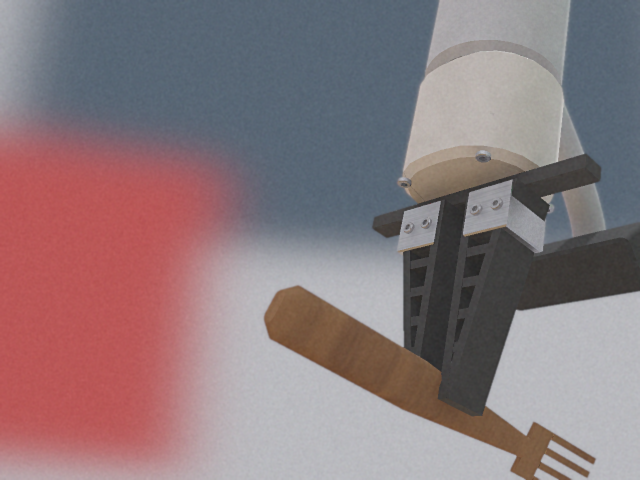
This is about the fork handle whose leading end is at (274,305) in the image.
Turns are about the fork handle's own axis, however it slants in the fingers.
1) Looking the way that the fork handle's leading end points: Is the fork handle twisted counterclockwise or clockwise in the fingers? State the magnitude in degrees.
counterclockwise, 22°
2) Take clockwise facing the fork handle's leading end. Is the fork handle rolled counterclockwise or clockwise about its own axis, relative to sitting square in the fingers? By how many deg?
clockwise, 22°
